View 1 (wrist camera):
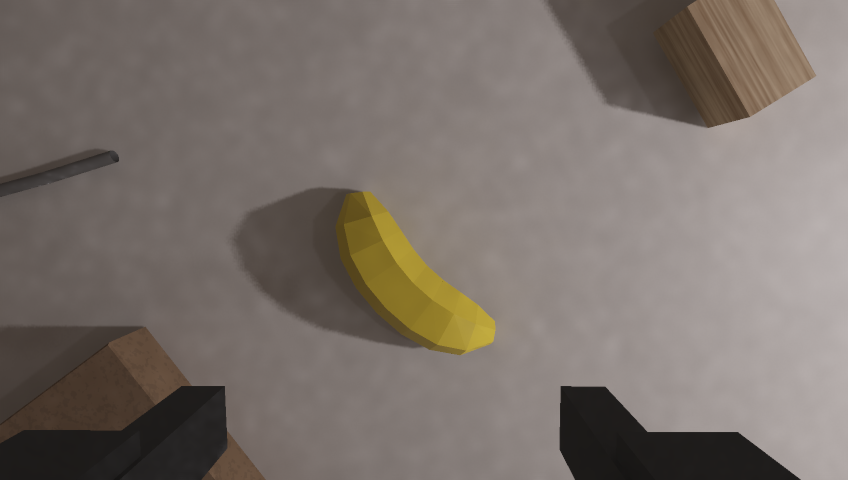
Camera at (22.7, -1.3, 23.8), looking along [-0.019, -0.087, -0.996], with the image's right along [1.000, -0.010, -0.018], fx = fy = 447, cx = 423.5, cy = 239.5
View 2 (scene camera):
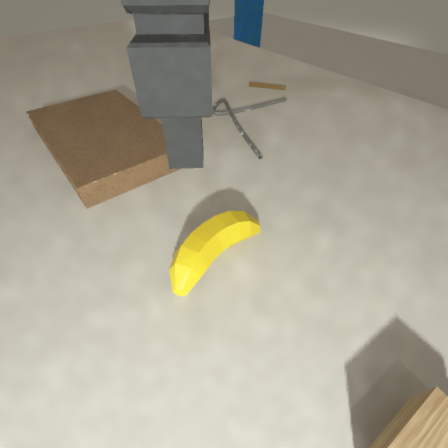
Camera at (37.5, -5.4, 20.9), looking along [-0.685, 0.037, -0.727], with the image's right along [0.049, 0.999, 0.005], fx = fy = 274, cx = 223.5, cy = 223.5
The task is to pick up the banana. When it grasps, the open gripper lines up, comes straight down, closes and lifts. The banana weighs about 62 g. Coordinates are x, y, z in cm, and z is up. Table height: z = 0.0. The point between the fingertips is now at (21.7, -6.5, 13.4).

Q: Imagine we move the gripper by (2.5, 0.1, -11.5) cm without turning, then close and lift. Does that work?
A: No.

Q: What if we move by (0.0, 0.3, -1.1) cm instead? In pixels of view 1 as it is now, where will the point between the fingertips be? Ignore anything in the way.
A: (395, 385)

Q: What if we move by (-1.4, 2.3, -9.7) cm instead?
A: (378, 265)

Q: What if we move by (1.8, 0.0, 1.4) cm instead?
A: (473, 450)
